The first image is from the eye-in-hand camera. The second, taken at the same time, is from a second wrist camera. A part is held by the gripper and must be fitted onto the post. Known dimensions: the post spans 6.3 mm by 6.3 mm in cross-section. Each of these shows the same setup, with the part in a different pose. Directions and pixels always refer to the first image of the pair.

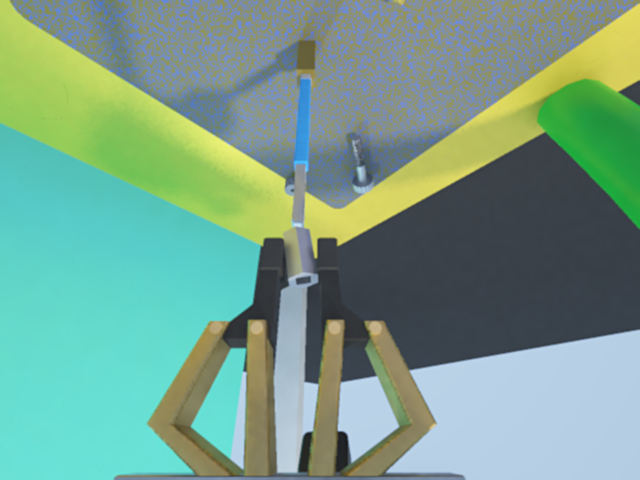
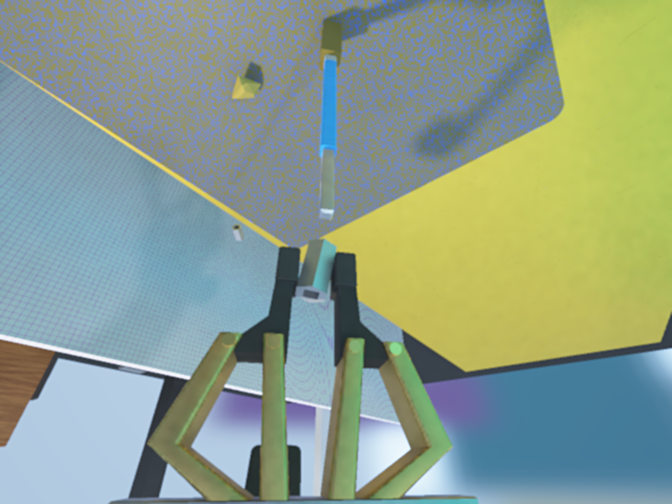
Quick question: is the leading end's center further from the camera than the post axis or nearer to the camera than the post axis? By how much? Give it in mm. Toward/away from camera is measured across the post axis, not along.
9 mm nearer
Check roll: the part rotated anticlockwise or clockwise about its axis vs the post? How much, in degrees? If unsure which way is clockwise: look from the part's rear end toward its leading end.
0°

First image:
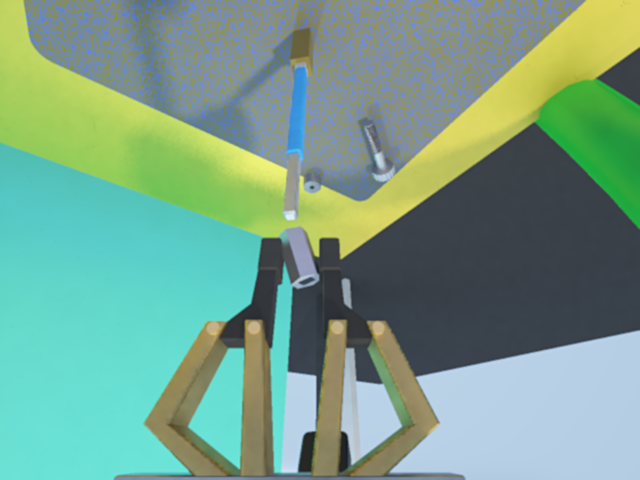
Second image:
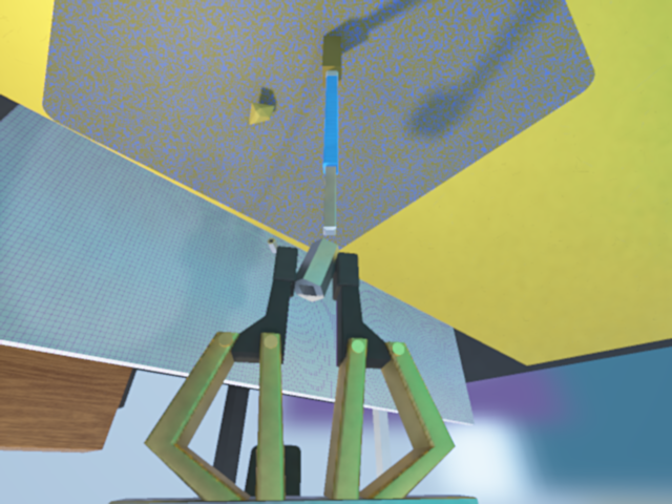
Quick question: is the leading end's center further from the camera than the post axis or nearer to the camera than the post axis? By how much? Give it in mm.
0 mm
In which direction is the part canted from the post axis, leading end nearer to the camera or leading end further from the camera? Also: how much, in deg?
4° nearer
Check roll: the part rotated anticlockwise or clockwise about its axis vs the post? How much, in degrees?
12° anticlockwise

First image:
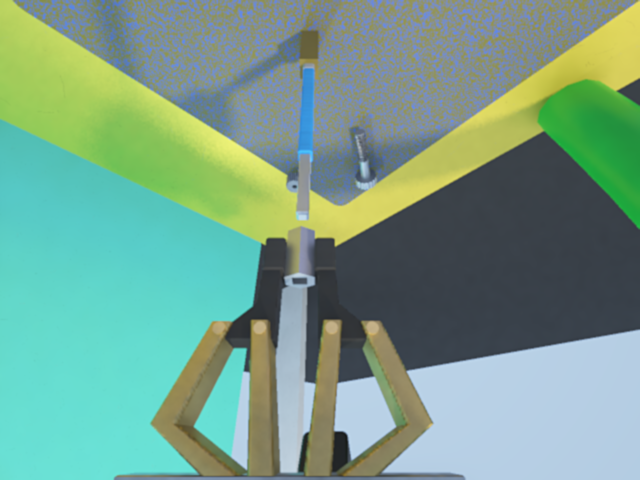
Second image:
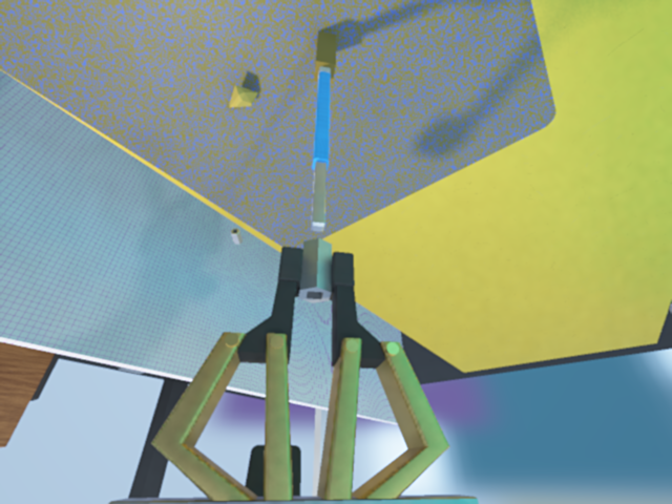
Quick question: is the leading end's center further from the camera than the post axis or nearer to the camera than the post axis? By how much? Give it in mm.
0 mm
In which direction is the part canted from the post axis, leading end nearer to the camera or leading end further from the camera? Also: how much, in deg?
0°
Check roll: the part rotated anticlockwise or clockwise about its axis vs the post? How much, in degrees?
0°
